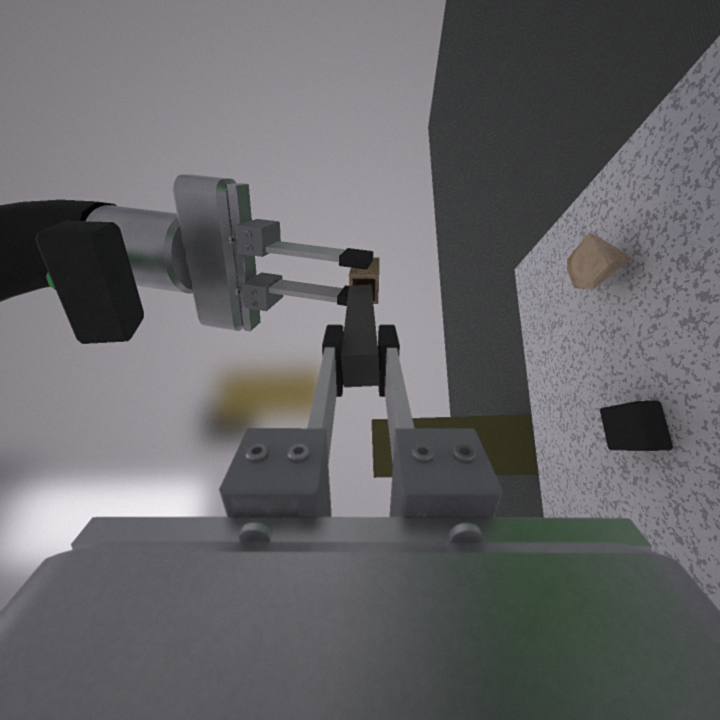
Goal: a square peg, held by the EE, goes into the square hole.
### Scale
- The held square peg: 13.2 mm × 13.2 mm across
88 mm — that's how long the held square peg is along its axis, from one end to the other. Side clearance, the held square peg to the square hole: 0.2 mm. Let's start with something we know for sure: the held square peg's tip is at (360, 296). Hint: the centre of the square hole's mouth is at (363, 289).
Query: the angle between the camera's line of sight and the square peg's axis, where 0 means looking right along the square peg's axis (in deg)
17°
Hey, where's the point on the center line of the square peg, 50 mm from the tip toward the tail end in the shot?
(360, 329)
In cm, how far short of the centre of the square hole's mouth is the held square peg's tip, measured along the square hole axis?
0.23 cm
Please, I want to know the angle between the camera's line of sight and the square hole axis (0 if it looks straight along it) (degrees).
19°
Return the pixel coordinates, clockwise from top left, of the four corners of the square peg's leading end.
(349, 285), (371, 284), (372, 306), (350, 307)
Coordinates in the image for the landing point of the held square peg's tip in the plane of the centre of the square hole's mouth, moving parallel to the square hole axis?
(361, 294)
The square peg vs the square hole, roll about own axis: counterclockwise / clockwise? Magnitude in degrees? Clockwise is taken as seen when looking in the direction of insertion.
Counterclockwise, 3°
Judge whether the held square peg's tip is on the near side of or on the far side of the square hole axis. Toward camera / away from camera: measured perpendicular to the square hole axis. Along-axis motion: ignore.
Far side
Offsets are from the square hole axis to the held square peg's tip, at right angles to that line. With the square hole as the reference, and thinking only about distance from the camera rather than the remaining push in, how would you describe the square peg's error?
Further from the camera than the target
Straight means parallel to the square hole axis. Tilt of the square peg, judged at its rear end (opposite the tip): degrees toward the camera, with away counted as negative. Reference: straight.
2°
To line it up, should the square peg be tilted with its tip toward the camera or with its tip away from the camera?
Tilt it 2° with its tip toward the camera.
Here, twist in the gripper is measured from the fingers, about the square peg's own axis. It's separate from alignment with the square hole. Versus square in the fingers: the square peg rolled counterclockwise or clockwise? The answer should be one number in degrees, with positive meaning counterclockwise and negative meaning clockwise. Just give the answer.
3
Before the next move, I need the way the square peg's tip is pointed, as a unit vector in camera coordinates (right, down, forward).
[0.00, -0.48, 0.88]
